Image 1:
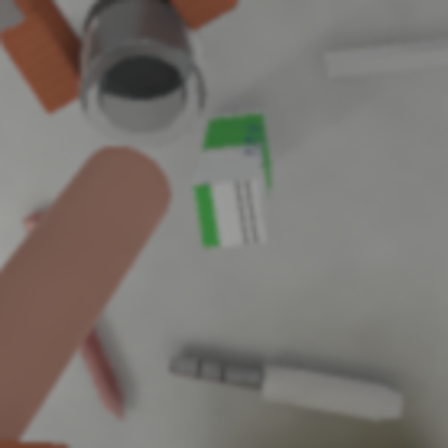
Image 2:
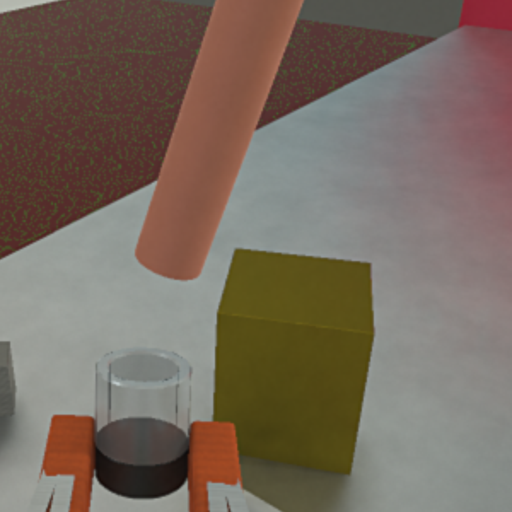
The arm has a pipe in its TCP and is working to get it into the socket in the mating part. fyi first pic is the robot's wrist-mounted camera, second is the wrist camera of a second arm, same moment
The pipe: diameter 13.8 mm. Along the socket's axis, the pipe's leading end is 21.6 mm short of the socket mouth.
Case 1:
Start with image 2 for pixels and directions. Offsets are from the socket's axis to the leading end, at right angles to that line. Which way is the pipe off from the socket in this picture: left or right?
right
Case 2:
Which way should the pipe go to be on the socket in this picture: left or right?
left
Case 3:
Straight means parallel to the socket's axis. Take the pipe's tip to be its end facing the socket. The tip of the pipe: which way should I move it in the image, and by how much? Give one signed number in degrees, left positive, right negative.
-15°
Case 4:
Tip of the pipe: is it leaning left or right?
Left.
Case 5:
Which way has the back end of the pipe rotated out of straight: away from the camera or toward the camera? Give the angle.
Toward the camera, 12°
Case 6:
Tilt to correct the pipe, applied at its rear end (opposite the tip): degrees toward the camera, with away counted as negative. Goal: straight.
-12°
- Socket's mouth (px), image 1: [142, 96]
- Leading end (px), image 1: [125, 187]
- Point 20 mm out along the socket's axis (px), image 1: [144, 160]
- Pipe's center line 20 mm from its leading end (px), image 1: [75, 257]
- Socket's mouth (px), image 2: [143, 365]
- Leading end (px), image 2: [167, 261]
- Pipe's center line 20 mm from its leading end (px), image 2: [199, 169]
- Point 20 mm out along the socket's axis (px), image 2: [146, 270]
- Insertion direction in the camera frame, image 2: [-0.02, 0.98, 0.22]
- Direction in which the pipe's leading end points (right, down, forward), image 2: [-0.27, 0.87, 0.42]
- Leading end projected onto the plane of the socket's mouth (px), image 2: [164, 363]
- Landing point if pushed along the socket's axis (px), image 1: [124, 115]
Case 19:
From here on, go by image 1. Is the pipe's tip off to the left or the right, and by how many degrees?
The right, 20°
